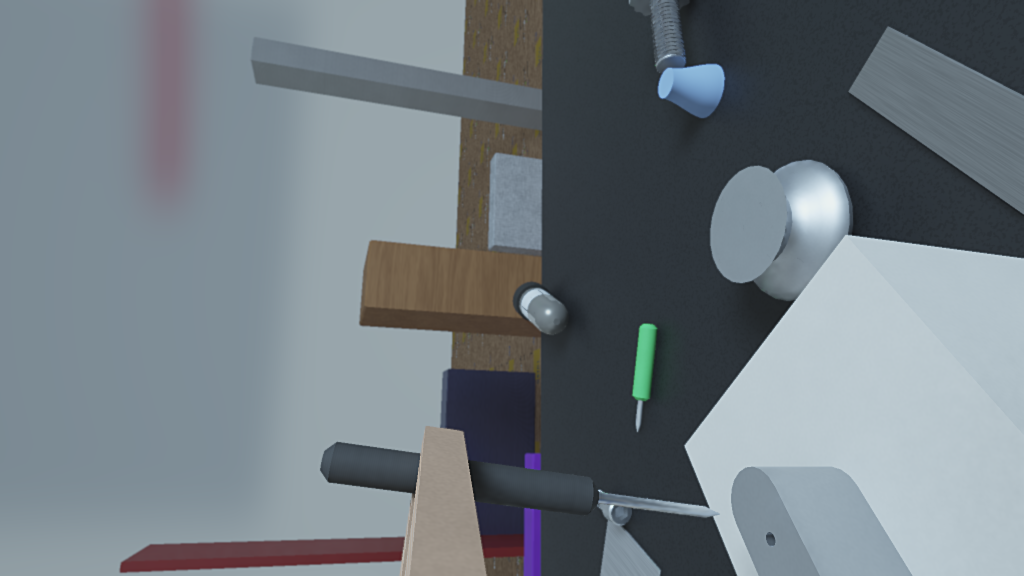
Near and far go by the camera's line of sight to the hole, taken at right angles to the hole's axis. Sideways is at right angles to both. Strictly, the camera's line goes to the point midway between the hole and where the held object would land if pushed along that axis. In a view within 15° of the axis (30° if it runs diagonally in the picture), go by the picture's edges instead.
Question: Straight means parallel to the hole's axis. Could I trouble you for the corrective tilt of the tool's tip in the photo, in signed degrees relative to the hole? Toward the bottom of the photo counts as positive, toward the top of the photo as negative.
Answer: -8°
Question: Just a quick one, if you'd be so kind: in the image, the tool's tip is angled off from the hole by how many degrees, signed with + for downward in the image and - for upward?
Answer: +8°
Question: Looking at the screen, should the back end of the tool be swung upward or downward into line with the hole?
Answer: downward
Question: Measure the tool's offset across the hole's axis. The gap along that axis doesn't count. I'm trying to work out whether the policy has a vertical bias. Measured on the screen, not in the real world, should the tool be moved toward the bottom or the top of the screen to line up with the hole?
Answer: Bottom
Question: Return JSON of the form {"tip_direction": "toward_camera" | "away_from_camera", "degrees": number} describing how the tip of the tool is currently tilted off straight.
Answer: {"tip_direction": "toward_camera", "degrees": 4}
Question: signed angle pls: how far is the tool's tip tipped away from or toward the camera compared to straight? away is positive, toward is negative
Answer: -4°
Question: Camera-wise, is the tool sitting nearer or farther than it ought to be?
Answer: farther
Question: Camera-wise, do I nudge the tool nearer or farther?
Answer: nearer
